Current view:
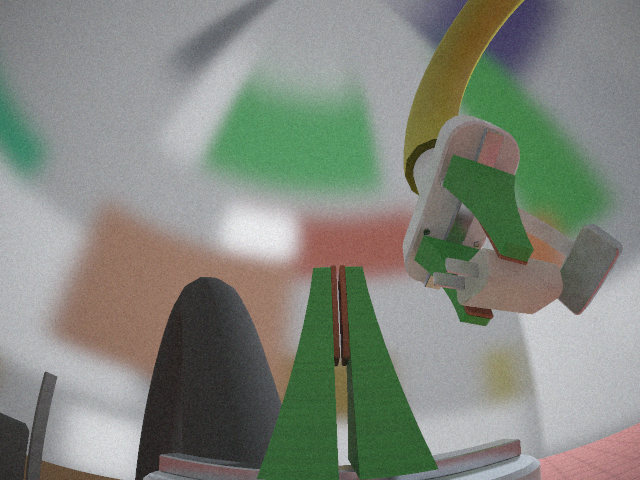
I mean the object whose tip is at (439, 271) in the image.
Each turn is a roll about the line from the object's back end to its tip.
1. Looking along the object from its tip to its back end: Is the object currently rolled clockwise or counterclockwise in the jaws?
clockwise
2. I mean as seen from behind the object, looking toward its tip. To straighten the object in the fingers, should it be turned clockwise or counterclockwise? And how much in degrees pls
clockwise, 24 deg
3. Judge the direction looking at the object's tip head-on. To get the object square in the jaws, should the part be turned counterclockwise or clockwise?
counterclockwise
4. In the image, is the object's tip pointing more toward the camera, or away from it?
toward
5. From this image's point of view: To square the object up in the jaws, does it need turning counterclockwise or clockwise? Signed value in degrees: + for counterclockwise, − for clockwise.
24
